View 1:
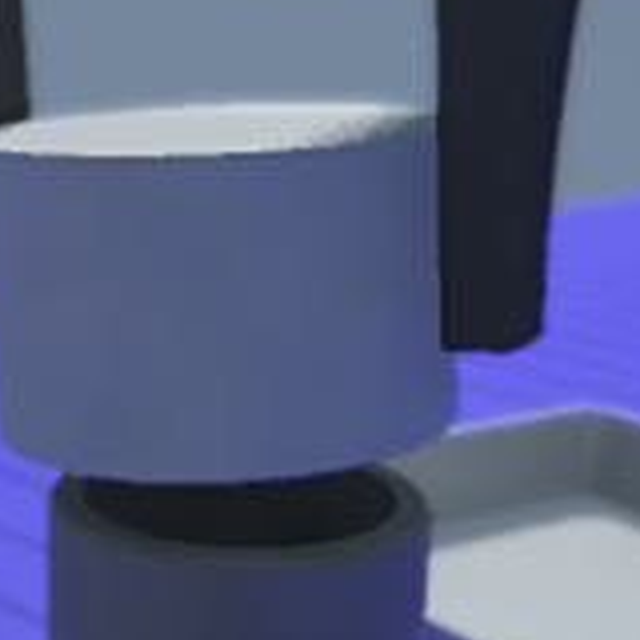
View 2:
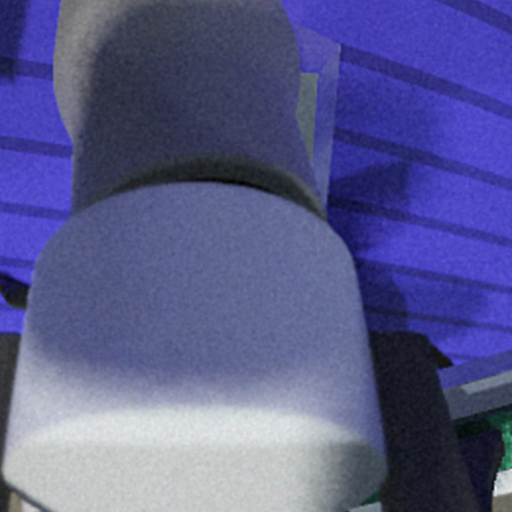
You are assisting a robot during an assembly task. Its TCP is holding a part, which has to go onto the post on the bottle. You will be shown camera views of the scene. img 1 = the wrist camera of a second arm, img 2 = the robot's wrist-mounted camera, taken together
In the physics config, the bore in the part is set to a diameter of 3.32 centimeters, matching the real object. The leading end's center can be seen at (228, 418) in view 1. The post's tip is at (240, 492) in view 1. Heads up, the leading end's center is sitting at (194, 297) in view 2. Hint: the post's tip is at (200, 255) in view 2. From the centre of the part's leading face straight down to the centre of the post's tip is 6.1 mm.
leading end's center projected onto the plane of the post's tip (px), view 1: (225, 490)
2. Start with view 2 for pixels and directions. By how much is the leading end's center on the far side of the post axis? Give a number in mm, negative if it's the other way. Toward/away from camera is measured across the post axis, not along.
0.0
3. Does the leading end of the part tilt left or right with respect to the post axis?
right
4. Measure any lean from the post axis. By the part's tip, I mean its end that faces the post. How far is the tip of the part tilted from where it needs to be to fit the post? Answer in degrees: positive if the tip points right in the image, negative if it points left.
+5°
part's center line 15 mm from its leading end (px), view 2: (194, 417)
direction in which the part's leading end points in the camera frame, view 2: [0.00, -0.82, 0.57]
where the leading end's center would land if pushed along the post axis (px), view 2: (189, 256)
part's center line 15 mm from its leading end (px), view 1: (219, 231)
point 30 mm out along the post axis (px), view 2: (230, 496)
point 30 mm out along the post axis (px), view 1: (255, 116)
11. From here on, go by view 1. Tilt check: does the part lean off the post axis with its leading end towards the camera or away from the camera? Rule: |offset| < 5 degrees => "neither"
neither
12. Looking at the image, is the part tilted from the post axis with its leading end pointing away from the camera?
no
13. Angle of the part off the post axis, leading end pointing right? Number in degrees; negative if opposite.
5
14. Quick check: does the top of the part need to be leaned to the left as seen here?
No.
